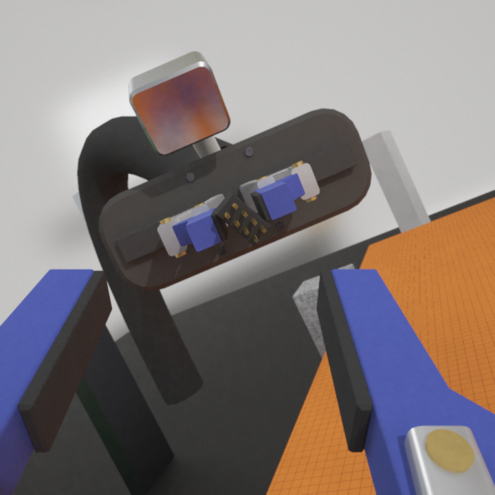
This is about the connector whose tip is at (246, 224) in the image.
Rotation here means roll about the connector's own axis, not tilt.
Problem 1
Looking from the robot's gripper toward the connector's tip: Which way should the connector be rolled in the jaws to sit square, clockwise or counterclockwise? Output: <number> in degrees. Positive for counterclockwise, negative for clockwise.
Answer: 27
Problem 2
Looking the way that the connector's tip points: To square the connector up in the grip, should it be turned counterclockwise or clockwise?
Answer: Counterclockwise
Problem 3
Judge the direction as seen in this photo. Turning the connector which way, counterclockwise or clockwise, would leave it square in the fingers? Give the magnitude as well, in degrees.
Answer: 27° clockwise
